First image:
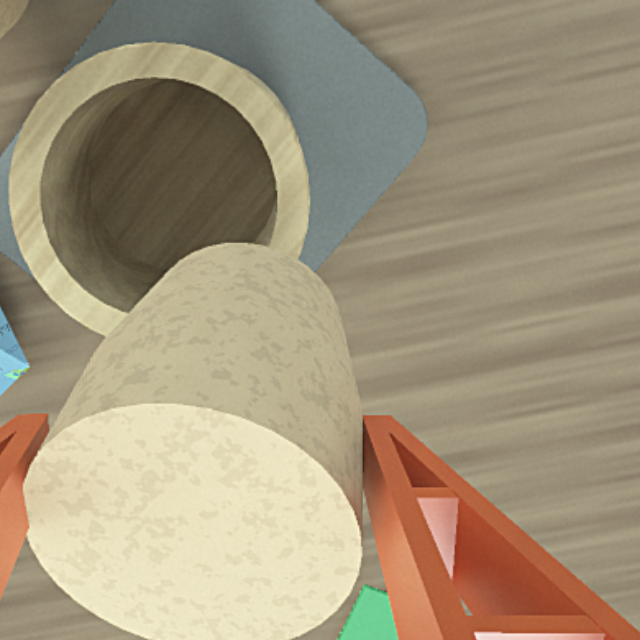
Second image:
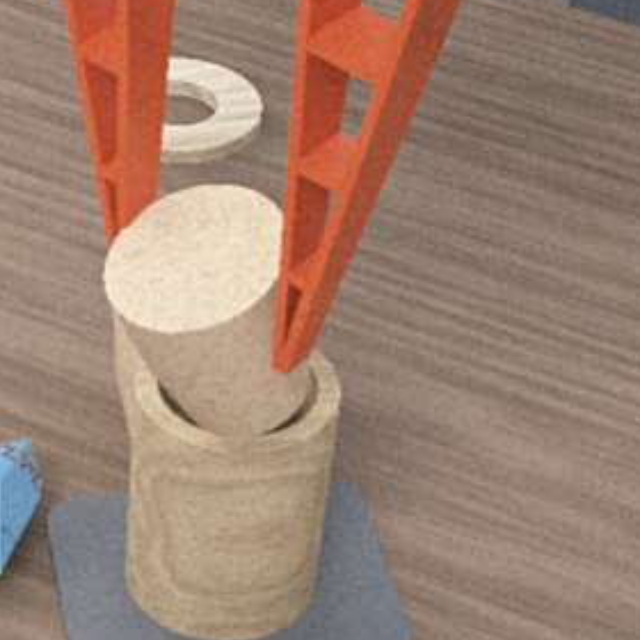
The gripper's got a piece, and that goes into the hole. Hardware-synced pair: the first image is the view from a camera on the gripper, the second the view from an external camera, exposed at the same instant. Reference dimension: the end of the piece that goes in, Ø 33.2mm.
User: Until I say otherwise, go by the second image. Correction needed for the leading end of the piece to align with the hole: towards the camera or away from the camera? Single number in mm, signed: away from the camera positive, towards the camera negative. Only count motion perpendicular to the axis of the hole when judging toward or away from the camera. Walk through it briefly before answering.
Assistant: Leading end at (247, 386), hole at (237, 383)
Gap along the axis ≈ 15.1 mm
Pushed straight in, it lands at (242, 444)
Its miss has a component of 60.4 px towards the camera
Scale that way ≈ 3.11 px/mm
Offset = 60.4 / 3.11 = 19.4 mm
So: 19.4
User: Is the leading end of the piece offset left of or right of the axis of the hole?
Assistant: right
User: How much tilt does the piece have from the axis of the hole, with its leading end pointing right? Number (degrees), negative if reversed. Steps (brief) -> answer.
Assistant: Leading end at (247, 386)
30 mm back along its center line: (208, 288)
If it were straight, that would be at (259, 262)
The difference has a component of 48.5 px left
At about 5.34 px/mm, that's 48.5 / 5.34 = 9.1 mm
Its tail end leans asin(9.1 / 30) = 18° that way, so its leading end points right
So: 18
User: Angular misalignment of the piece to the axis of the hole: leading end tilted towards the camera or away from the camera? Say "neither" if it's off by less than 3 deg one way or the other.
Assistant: away
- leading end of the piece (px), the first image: (246, 327)
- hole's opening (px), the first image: (158, 202)
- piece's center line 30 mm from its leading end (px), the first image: (204, 480)
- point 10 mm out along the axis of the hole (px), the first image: (149, 210)
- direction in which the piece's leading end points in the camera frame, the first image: [0.15, -0.61, 0.78]
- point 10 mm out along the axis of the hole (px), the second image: (241, 345)
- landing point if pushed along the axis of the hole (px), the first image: (249, 303)
